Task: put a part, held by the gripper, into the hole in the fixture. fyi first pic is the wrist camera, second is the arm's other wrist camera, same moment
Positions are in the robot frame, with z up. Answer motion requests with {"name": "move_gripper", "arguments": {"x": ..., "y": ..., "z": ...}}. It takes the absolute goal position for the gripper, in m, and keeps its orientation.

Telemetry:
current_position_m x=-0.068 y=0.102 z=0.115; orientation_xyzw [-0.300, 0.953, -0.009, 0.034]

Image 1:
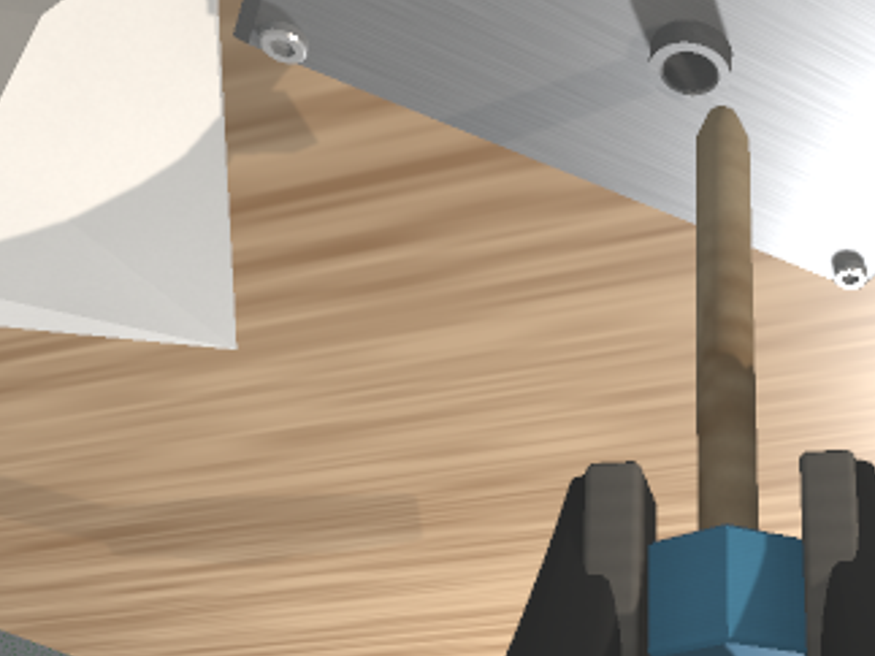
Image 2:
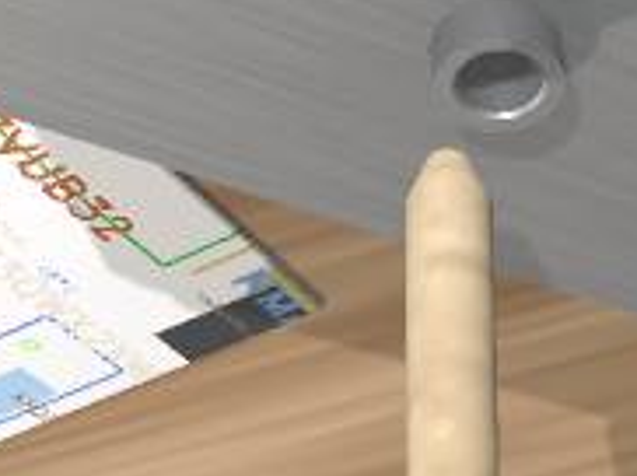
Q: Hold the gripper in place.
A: {"name": "move_gripper", "arguments": {"x": -0.068, "y": 0.102, "z": 0.115}}
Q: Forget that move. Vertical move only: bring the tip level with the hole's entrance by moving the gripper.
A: {"name": "move_gripper", "arguments": {"x": -0.068, "y": 0.102, "z": 0.108}}
